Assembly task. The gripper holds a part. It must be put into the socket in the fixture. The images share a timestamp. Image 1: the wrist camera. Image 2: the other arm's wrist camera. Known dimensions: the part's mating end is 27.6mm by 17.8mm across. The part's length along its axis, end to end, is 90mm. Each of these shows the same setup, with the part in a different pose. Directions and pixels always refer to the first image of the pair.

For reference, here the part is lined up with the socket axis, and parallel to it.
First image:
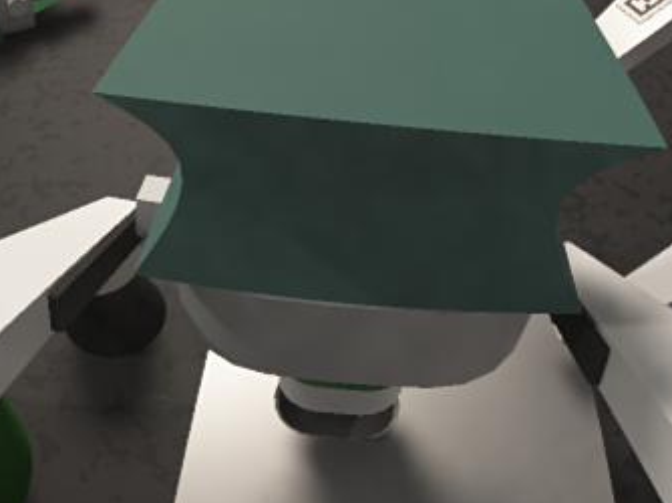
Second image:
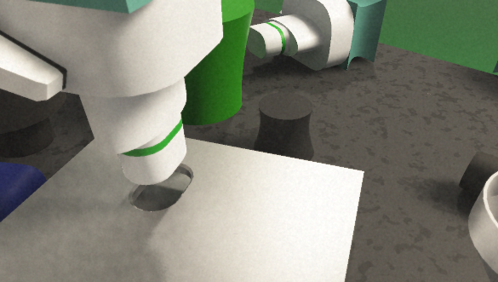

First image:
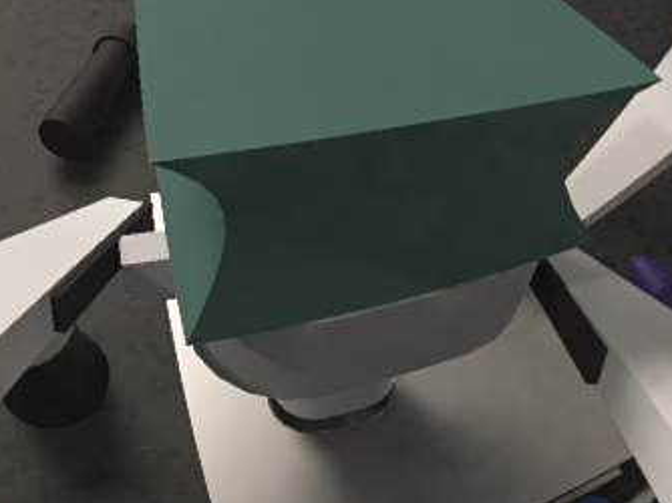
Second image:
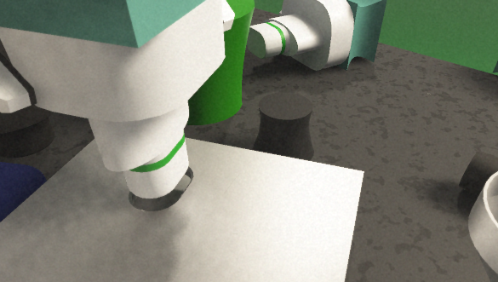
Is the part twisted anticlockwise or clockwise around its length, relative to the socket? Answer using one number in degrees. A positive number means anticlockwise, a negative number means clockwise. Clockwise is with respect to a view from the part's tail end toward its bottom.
0
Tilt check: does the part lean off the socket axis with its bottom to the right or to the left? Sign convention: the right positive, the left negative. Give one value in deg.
0
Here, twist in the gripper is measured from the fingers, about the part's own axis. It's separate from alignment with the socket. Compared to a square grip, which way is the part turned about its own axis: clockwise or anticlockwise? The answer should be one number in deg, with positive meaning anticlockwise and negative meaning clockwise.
23
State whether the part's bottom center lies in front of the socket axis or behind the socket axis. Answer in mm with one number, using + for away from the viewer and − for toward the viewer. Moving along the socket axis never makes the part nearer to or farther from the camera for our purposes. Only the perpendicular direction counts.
0
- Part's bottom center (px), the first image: (333, 381)
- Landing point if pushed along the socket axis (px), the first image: (331, 390)
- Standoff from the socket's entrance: 5 mm

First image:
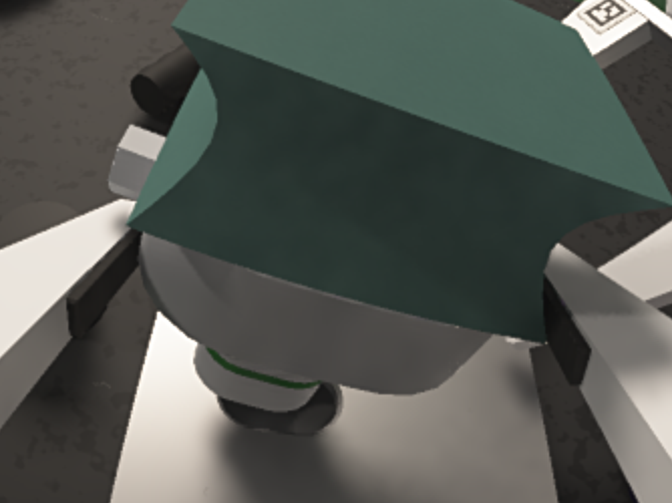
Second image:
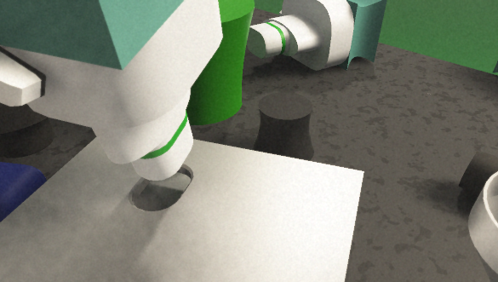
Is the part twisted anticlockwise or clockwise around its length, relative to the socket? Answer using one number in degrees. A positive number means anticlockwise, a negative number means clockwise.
-2
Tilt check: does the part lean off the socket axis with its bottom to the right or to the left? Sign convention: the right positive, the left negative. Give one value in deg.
-12
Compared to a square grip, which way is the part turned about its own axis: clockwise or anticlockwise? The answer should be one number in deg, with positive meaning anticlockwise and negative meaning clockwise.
0
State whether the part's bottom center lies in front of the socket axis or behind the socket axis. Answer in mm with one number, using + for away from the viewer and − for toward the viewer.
0
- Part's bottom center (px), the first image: (253, 372)
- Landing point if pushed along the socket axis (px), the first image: (251, 392)
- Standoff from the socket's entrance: 10 mm

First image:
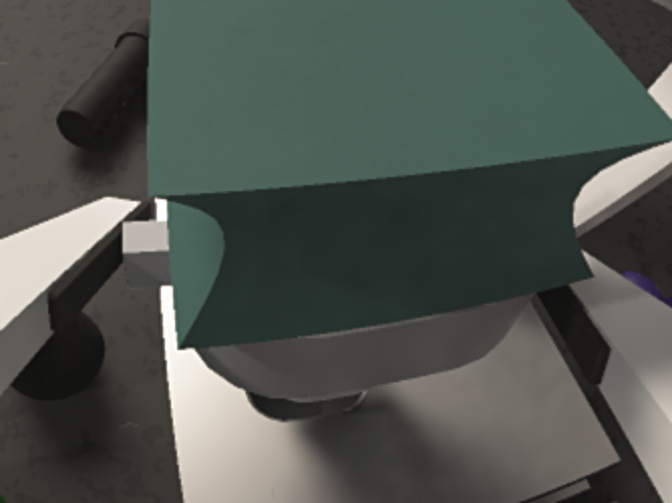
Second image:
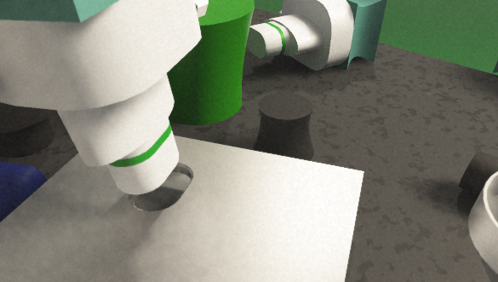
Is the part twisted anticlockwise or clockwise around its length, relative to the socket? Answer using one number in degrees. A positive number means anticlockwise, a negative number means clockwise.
0
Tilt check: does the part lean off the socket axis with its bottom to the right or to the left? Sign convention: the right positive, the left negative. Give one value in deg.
-3
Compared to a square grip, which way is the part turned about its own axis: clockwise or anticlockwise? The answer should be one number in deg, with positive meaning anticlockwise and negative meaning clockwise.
18
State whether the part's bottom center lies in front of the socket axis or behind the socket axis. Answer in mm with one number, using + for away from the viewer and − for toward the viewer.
0
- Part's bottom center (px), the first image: (323, 365)
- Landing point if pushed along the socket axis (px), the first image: (322, 384)
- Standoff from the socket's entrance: 9 mm
